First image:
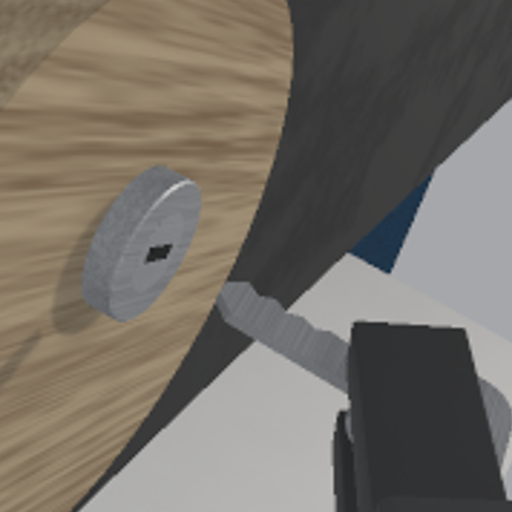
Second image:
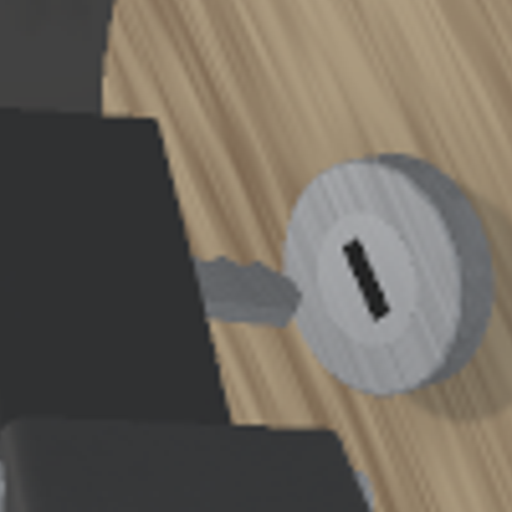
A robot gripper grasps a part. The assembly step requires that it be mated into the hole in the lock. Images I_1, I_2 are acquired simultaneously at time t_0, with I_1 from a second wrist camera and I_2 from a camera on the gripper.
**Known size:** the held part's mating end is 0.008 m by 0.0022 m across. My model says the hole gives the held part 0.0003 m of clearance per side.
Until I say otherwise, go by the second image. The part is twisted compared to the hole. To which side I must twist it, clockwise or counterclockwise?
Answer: Clockwise

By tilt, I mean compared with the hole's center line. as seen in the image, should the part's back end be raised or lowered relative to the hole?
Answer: it should be lowered.
